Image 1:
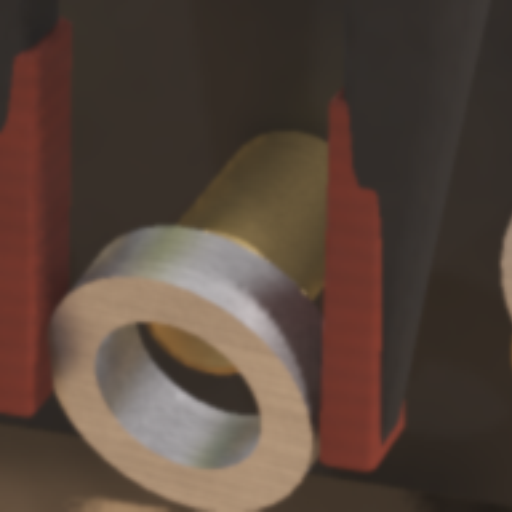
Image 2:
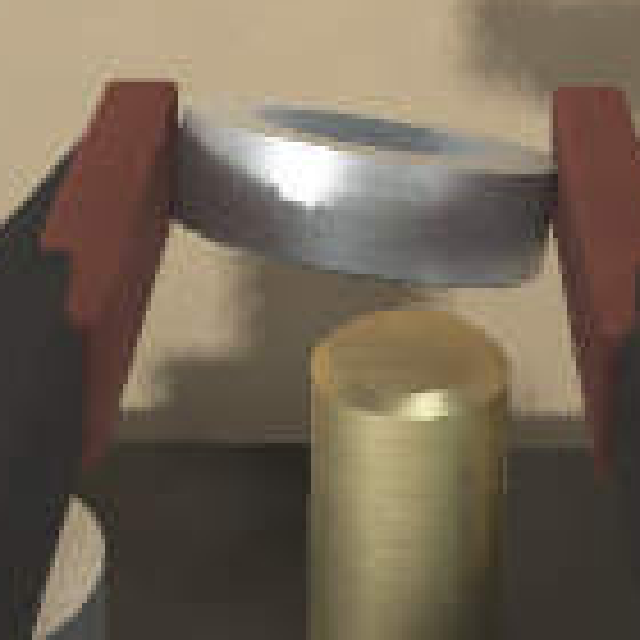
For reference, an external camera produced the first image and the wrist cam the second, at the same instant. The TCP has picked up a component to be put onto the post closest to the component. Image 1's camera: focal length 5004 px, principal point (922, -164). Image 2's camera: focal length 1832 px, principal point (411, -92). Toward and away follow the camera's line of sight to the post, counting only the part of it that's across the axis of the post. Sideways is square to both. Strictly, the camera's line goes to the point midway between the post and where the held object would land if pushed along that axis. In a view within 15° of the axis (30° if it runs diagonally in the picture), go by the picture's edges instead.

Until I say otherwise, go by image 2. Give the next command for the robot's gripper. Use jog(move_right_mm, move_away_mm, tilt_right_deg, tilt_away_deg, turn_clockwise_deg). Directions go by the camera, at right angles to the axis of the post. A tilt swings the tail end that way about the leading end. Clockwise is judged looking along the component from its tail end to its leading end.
jog(4.4, 1.5, -9, -16, 0)
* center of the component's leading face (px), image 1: (217, 343)
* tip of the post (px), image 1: (208, 307)
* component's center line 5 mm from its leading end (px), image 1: (193, 375)
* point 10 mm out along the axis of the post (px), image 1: (173, 351)
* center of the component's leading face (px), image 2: (354, 239)
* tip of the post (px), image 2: (410, 349)
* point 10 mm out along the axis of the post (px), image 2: (413, 229)
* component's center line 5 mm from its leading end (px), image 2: (365, 172)
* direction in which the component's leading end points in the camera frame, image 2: [-0.17, 0.99, 0.00]
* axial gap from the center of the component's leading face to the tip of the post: 9.8 mm
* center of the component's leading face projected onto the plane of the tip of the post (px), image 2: (352, 358)
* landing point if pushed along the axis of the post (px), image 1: (251, 300)
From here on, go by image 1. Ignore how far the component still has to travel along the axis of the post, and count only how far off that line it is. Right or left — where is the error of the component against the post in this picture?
Right
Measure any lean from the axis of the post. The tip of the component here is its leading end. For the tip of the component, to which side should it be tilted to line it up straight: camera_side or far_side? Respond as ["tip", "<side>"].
["tip", "far_side"]
